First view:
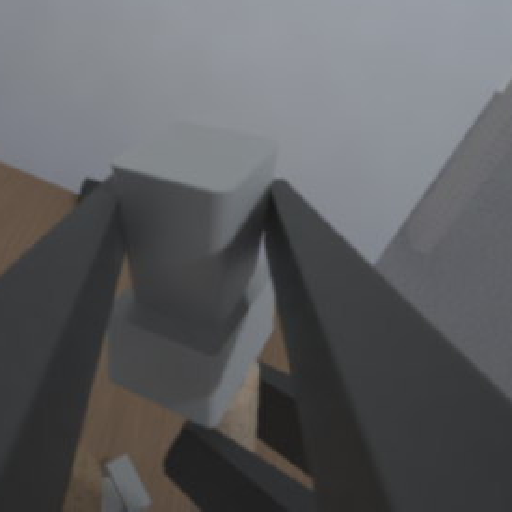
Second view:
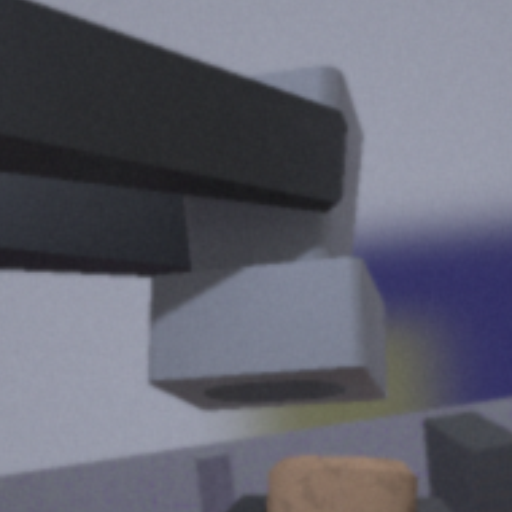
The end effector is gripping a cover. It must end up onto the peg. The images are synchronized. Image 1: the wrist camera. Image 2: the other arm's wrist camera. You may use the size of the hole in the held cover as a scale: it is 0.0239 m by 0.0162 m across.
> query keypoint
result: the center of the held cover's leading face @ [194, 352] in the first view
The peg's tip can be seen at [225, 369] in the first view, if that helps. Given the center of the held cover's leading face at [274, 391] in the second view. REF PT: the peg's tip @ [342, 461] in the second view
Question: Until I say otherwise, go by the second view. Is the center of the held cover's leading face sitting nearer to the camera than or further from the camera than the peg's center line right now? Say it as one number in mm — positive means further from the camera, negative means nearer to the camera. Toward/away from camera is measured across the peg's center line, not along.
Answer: 5.5
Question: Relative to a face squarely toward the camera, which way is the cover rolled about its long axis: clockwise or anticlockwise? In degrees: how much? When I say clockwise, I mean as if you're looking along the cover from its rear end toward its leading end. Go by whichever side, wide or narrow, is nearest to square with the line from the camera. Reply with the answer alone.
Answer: Clockwise, 15°
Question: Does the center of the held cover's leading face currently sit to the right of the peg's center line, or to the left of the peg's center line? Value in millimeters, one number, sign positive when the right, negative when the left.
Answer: -11.4
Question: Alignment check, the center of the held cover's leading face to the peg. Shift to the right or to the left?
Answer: Right
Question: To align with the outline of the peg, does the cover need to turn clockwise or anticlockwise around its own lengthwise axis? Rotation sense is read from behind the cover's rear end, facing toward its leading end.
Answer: Anticlockwise
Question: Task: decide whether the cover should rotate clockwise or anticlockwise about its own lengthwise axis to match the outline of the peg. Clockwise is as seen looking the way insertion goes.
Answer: Anticlockwise
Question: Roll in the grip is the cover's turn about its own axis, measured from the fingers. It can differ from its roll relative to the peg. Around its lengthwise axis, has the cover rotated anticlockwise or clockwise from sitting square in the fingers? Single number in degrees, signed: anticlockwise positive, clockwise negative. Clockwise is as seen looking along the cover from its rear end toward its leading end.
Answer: -27
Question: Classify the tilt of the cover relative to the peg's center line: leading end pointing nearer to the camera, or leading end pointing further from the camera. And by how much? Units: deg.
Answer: Further, 1°
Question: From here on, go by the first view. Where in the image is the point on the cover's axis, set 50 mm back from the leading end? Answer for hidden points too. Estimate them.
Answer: [198, 153]
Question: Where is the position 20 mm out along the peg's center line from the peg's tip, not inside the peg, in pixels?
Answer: [228, 297]
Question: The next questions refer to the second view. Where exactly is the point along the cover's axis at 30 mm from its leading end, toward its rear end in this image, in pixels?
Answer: [273, 222]
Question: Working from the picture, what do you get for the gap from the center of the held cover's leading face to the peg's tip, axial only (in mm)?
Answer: 11.8 mm
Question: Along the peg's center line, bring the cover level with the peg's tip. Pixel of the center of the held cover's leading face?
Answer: [270, 463]
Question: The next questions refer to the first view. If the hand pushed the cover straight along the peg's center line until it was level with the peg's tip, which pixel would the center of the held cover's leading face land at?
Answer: [193, 396]
